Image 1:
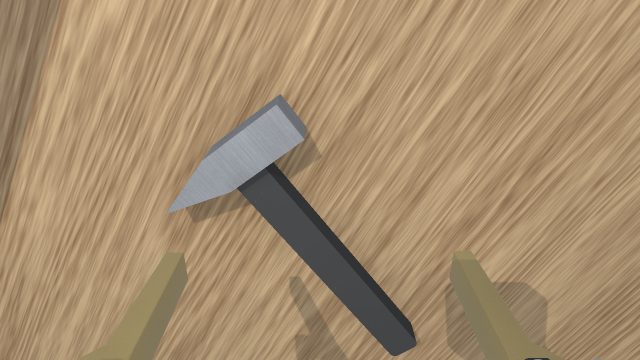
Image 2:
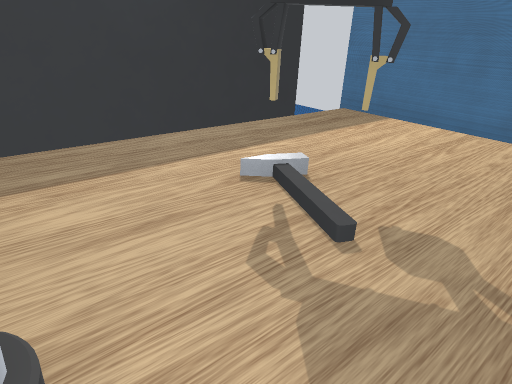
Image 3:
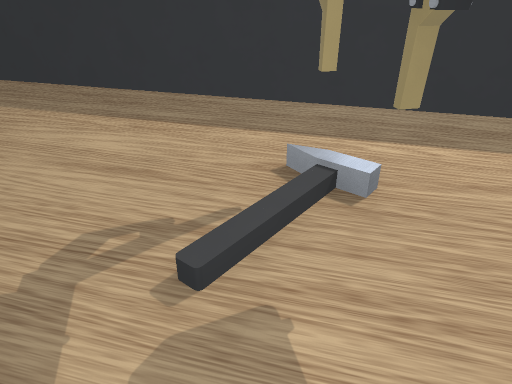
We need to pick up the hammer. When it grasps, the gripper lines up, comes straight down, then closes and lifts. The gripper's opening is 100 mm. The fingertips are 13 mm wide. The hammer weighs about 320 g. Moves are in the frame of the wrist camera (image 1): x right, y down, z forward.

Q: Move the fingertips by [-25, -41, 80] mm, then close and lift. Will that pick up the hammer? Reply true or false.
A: true

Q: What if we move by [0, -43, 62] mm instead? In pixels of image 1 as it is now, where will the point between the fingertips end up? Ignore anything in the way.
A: [319, 160]

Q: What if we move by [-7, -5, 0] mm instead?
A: [299, 252]
